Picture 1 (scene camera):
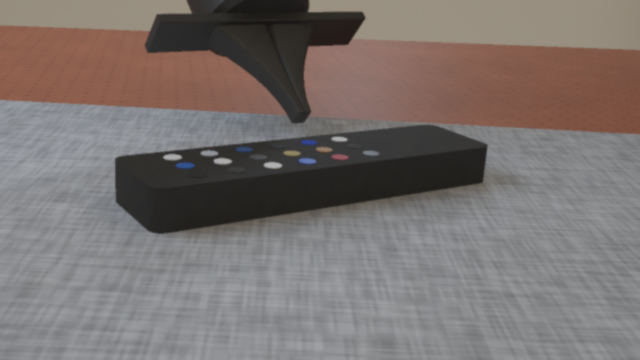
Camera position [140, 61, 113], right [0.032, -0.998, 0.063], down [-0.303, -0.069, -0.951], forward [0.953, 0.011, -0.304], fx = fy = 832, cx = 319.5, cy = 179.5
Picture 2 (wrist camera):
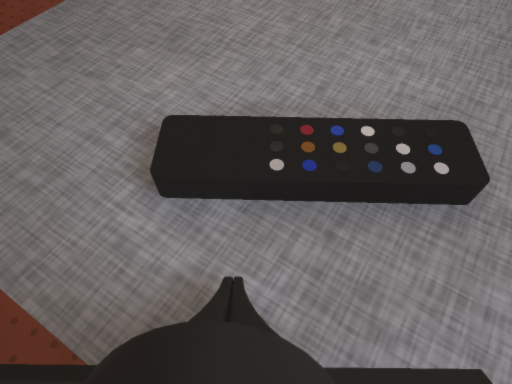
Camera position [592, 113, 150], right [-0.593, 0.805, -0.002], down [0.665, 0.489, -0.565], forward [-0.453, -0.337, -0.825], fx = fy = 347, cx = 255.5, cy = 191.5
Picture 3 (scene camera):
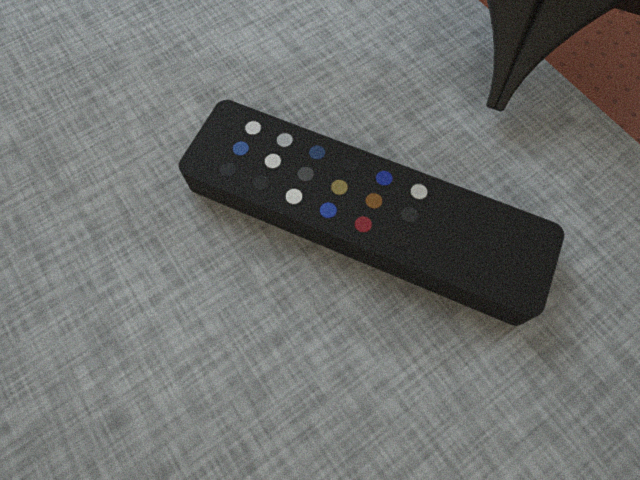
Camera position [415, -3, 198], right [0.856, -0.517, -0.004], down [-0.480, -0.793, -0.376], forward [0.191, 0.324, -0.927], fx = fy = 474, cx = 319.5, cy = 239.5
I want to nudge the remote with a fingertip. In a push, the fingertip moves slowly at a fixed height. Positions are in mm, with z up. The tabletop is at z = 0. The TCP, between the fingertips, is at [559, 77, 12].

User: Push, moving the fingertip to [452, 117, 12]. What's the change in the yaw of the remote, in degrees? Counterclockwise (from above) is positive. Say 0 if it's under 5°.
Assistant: 11

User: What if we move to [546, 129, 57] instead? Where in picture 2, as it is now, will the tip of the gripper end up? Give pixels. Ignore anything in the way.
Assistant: [407, 303]
